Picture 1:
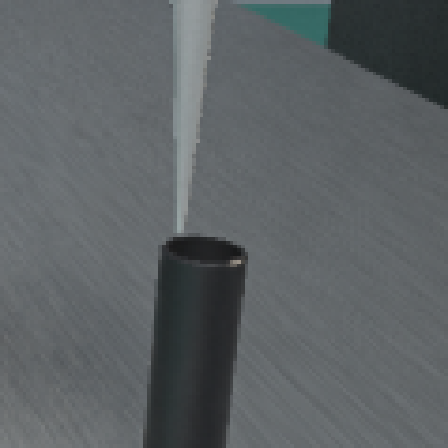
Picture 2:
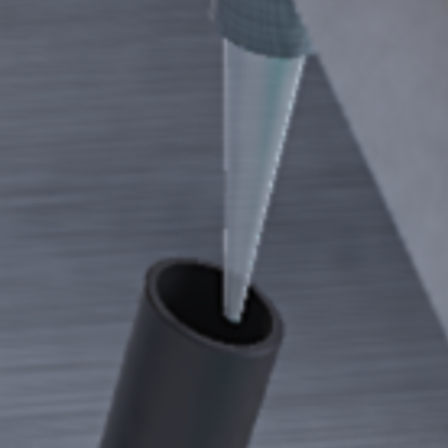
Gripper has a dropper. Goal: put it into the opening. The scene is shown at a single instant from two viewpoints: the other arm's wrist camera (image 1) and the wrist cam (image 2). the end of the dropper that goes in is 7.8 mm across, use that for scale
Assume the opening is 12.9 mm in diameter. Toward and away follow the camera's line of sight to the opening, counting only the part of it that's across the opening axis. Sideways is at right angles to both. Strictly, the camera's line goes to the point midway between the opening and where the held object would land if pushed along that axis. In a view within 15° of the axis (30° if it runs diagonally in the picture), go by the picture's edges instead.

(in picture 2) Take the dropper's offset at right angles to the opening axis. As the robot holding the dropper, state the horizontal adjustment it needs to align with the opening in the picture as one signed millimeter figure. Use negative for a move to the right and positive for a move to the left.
+2 mm

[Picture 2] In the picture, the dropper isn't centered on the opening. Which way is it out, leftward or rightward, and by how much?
Rightward, 2 mm

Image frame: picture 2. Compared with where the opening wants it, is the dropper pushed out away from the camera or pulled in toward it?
Pulled in

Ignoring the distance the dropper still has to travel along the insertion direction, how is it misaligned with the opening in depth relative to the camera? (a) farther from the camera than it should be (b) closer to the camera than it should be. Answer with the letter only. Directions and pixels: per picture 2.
b

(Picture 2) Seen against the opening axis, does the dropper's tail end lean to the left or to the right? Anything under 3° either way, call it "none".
Left
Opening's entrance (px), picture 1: x=204, y=249
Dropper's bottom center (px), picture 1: x=179, y=232
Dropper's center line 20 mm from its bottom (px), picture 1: x=187, y=116
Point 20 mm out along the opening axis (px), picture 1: x=215, y=137
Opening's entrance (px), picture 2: x=213, y=302
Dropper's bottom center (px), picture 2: x=231, y=315
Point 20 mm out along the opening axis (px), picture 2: x=250, y=179
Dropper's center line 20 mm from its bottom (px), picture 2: x=247, y=188
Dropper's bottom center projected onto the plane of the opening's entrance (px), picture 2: x=226, y=332
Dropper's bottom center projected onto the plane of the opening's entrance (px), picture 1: x=178, y=248

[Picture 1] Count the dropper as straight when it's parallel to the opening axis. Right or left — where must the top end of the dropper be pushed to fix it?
It must be pushed to the right.

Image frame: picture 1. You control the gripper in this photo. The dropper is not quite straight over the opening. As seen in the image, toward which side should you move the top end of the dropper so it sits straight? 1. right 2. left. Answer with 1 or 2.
1
